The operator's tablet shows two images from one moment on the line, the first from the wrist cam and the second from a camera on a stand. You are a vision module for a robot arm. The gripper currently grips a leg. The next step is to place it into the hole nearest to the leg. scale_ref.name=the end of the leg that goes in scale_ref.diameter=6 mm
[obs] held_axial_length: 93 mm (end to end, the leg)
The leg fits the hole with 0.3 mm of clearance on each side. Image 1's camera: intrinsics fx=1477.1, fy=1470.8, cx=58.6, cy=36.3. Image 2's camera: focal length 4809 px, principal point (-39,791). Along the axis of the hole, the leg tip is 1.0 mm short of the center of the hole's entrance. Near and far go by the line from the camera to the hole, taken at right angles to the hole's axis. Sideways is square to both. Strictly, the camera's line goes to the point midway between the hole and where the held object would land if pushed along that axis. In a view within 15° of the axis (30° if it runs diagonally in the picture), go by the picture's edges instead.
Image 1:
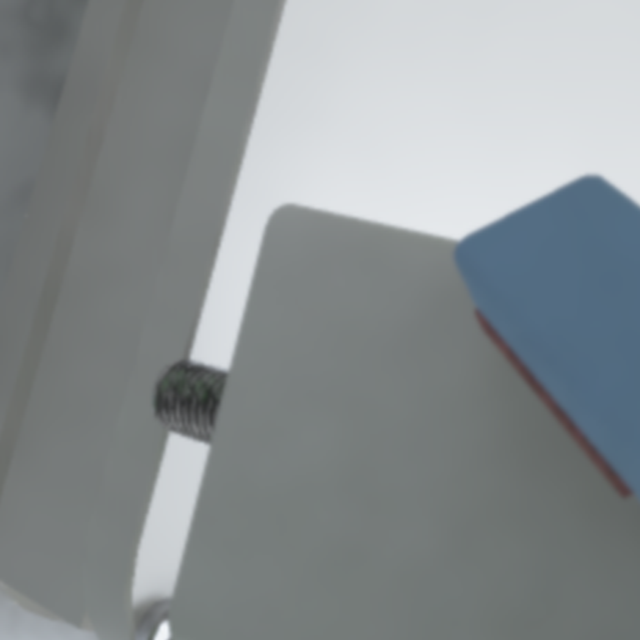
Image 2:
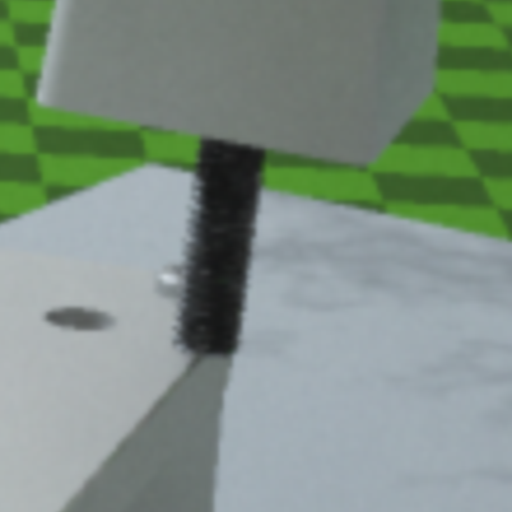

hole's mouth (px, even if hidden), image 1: (264,493)
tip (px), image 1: (180,395)
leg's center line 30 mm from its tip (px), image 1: (466,484)
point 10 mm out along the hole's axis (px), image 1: (350,527)
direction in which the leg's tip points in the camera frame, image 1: [-0.52, 0.02, 0.85]
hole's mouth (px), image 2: (80,319)
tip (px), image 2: (204,347)
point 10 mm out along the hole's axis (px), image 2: (89,207)
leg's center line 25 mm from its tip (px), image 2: (243,61)
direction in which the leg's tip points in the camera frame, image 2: [-0.11, 0.91, 0.41]
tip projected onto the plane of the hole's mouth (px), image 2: (203,358)
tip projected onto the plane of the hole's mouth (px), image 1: (173,392)

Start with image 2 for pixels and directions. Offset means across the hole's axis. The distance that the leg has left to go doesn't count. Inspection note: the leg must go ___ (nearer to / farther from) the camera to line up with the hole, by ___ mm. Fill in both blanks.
Farther from, 8.7 mm

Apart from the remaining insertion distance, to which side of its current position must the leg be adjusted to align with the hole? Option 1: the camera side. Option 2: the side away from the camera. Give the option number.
2

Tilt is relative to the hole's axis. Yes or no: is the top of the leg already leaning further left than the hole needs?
no

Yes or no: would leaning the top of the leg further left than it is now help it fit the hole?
yes

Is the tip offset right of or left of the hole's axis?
right

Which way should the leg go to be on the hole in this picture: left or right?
left

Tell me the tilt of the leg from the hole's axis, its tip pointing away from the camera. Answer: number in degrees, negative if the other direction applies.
2

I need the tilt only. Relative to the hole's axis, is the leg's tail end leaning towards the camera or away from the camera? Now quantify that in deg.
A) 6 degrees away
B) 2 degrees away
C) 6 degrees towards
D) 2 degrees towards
D

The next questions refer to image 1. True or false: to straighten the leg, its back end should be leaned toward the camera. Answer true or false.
false

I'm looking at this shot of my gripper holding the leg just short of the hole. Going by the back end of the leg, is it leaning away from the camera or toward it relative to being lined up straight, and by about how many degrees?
Toward the camera, 3°

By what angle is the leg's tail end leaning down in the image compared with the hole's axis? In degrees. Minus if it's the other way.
-1
